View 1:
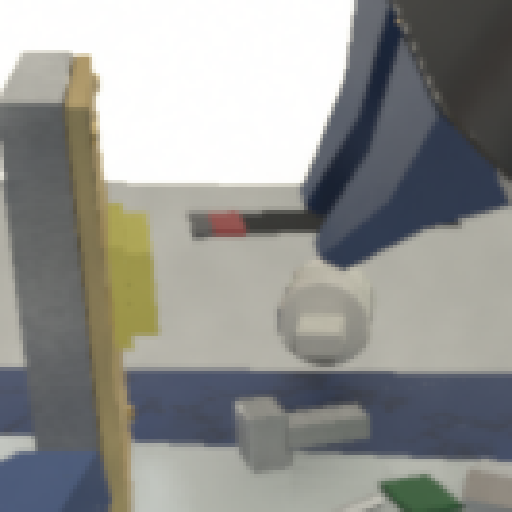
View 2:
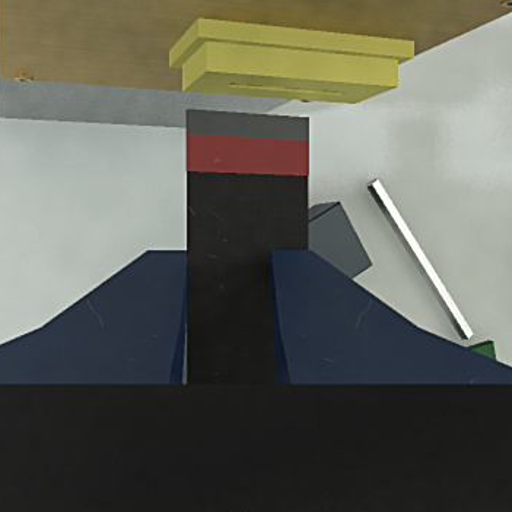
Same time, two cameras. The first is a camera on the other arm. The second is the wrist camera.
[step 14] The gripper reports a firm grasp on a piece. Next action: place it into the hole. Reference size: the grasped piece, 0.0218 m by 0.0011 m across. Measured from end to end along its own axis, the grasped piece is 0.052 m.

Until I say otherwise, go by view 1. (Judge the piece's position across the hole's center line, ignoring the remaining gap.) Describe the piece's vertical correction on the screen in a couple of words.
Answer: Move it down
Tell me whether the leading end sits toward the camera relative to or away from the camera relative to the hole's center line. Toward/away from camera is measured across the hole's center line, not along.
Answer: Toward
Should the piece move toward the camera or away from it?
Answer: away
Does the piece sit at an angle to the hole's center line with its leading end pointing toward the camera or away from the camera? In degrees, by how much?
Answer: 0°
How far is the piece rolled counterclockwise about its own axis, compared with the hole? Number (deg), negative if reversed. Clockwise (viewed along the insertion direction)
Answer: -2
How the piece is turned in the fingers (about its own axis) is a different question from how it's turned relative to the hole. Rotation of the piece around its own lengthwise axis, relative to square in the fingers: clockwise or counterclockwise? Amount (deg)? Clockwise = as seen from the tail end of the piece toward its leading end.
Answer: Clockwise, 20°
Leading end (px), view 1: (189, 224)
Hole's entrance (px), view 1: (153, 270)
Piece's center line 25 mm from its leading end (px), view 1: (317, 220)
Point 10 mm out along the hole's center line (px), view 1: (203, 268)
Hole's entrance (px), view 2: (288, 89)
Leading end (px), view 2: (249, 113)
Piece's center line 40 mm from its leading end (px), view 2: (249, 353)
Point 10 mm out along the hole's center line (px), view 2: (288, 142)
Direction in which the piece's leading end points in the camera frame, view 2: [0.00, -1.00, -0.01]
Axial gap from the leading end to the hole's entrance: 8 mm
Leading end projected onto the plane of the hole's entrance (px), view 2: (249, 68)
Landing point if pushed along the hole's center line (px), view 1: (149, 226)
